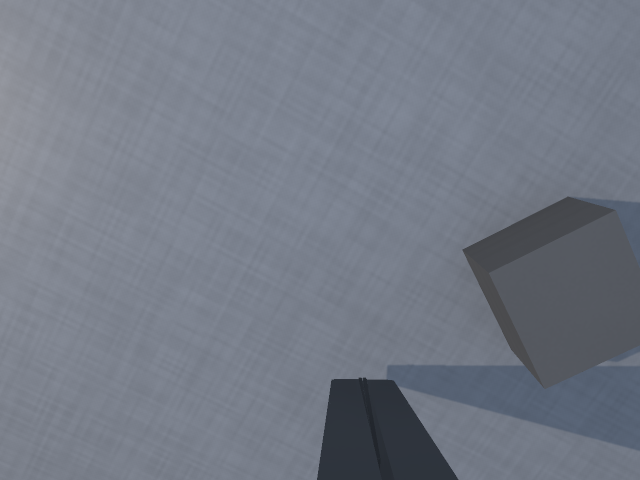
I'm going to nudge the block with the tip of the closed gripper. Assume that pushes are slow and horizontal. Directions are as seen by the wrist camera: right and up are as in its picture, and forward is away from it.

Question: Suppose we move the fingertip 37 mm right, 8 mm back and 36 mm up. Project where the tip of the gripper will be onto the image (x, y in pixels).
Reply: (543, 228)

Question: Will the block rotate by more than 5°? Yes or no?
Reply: Yes
